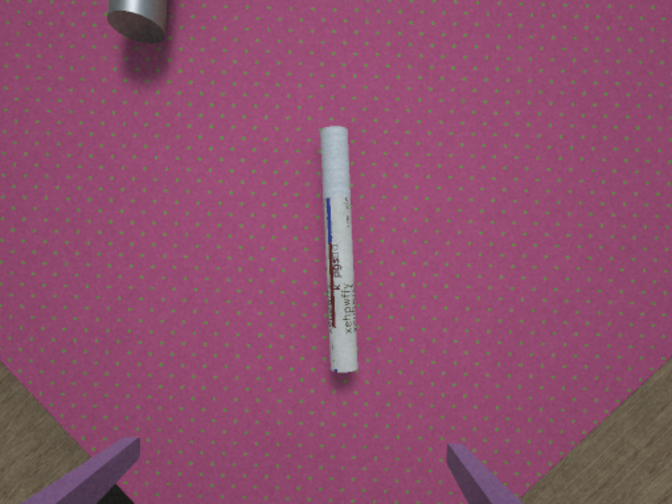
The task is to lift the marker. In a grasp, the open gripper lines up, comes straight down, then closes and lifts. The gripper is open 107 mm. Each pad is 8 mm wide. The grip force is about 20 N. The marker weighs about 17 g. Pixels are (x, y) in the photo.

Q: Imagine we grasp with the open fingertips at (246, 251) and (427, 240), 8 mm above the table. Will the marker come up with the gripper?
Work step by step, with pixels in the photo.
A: Way in: clear.
The fingers overlap it by 8 mm from their tips.
Width at the pads: 15 mm
Once gripped, the pads press on it head-on.
Weight: about 17 g
Center of mass: (339, 249), 2 mm horizontally from the middle of where it's gripped
The pads can hold that.
Answer: Yes
